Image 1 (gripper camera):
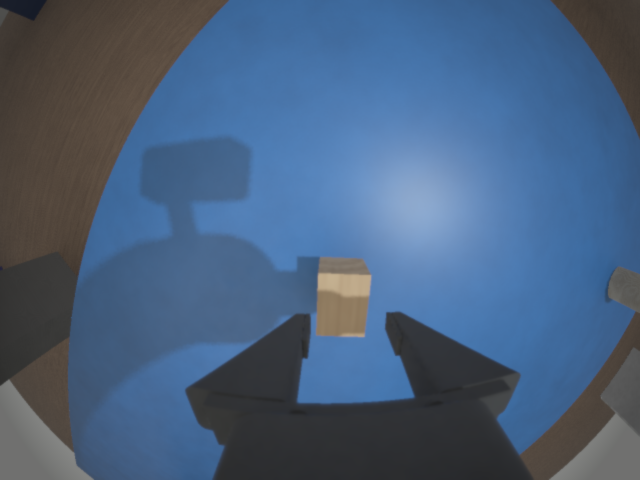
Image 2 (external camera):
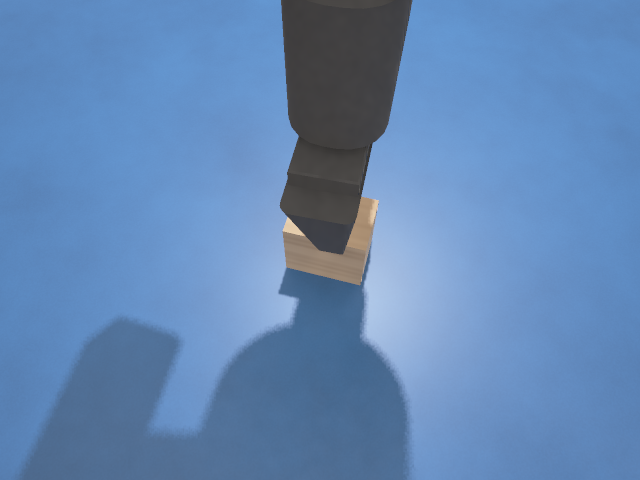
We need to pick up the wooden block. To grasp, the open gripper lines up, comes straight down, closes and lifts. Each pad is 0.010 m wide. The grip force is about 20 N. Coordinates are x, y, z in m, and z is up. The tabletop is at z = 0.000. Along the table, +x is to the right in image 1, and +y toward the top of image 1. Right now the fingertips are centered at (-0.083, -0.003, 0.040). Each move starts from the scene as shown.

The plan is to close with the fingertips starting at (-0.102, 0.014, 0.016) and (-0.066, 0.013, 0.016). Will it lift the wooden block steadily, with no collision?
Yes.

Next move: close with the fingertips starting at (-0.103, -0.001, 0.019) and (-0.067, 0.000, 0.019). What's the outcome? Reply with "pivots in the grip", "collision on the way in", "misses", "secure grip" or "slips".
secure grip

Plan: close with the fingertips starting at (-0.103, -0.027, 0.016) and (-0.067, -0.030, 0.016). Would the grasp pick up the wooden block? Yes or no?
No

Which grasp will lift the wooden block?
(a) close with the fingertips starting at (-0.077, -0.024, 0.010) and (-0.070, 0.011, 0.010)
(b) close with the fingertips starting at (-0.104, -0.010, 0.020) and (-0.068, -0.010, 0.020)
(b)

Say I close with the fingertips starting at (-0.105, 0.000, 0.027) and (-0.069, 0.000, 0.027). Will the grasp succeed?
Yes.

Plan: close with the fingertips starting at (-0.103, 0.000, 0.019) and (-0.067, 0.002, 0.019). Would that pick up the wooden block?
Yes

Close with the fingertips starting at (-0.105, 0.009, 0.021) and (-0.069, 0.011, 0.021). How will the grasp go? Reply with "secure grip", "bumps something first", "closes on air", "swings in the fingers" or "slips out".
secure grip

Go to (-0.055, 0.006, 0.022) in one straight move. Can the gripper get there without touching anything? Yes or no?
No

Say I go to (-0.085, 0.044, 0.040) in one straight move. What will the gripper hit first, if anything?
Nothing
